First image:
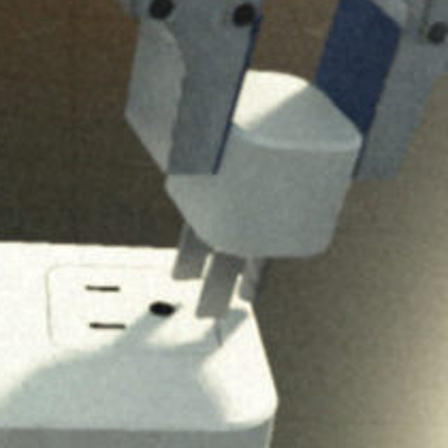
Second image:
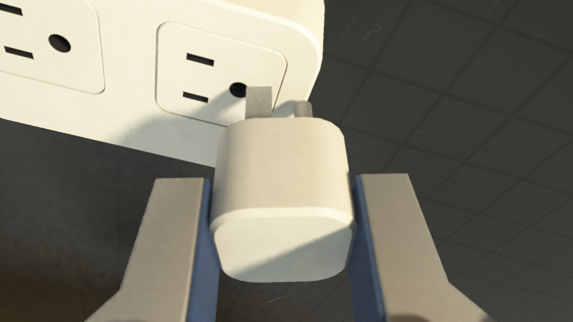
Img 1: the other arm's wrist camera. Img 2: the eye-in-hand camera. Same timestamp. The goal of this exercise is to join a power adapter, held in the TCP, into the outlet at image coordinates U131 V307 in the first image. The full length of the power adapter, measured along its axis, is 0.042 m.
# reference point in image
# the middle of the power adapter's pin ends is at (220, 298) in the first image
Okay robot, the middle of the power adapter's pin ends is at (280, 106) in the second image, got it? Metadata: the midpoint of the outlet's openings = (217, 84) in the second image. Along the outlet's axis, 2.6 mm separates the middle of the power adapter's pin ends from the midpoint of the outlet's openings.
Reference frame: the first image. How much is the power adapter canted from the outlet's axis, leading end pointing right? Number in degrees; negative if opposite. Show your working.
Leading end at (220, 298)
30 mm back along its center line: (261, 163)
If it were straight, that would be at (243, 161)
The difference has a component of 18.2 px right
At about 5.34 px/mm, that's 18.2 / 5.34 = 3.4 mm
Its tail end leans asin(3.4 / 30) = 7° that way, so its leading end points left
So: -7

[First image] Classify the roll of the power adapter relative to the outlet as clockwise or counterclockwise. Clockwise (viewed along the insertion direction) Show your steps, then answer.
Across its leading end, its midline runs from (182, 298) to (257, 297)
Matched to the outlet, that would run from (180, 292) to (260, 303)
So it's rolled about 15° counterclockwise
So: counterclockwise

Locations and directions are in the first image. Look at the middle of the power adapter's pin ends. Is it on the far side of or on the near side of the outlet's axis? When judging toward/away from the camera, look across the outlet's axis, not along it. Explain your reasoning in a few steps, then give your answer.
The first image: leading end at (220, 298), outlet at (131, 307)
The second image: leading end at (280, 106), outlet at (217, 84)
Let g be the gap along the axis, d the offset away from the first image's camera, and s the offset to the right in the first image
s ≈ 16.7 mm
In the first image it looks 3.9 mm out along the axis: 0.84 g + 0.54 d - 0.02 s = 3.9
In the second image it looks 0.1 mm out along the axis: 0.65 g - 0.75 d + 0.08 s = 0.1
Solving: g = 2.6 mm, d = 3.9 mm
So: far side
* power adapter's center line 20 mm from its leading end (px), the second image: (281, 165)
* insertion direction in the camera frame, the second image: [0.09, -0.75, 0.65]
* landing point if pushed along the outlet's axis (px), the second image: (281, 99)
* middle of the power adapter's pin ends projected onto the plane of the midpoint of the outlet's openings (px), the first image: (218, 309)
